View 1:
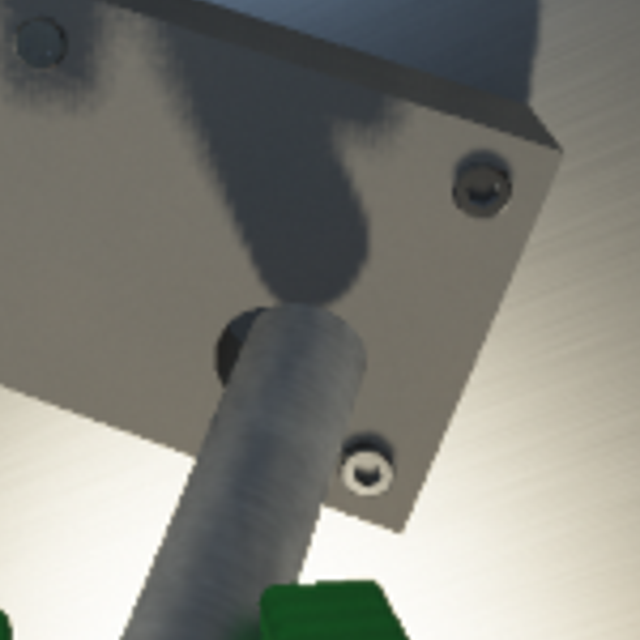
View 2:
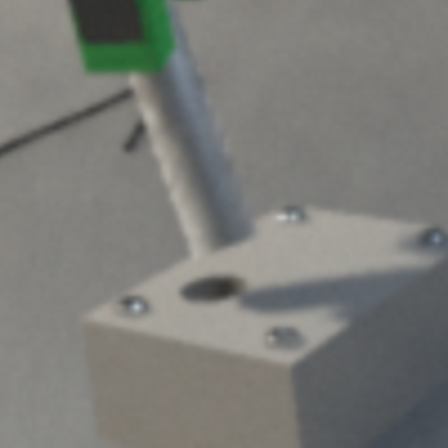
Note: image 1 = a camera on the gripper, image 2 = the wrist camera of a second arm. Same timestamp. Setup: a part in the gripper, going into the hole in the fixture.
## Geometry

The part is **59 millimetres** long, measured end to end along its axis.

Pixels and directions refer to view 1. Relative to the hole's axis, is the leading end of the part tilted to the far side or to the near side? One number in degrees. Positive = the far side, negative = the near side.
-20
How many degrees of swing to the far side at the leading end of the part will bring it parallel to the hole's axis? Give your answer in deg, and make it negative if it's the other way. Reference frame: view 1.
20
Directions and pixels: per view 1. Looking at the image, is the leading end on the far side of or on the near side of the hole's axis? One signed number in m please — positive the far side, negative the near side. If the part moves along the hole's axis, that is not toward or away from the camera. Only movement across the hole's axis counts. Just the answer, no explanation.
-0.004
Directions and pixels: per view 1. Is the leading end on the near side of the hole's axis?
yes
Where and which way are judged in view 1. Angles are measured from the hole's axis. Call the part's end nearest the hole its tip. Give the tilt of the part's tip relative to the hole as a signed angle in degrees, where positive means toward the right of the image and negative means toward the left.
+13°
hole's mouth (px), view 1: [272, 360]
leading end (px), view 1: [307, 350]
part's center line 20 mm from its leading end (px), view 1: [247, 513]
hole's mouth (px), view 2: [213, 288]
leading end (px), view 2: [227, 247]
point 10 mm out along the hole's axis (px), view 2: [205, 229]
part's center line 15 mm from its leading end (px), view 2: [194, 156]
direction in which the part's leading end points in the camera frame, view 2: [0.34, 0.94, -0.03]
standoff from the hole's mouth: 0.008 m
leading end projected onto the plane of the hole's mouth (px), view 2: [233, 297]
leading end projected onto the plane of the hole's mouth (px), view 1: [306, 317]
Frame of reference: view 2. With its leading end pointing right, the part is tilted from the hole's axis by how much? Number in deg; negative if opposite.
13
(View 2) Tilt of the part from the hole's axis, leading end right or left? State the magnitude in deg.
13° right
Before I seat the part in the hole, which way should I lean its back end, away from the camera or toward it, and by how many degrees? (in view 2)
Toward the camera, by 20 degrees.
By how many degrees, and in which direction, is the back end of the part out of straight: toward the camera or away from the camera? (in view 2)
20°, away from the camera
